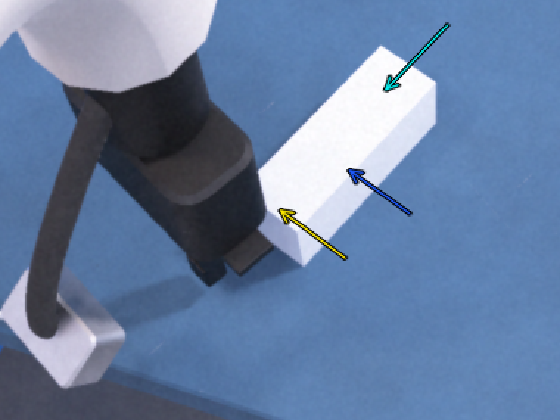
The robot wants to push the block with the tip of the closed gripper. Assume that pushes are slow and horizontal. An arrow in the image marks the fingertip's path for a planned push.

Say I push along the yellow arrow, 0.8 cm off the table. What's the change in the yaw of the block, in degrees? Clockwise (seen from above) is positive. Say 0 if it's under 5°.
28
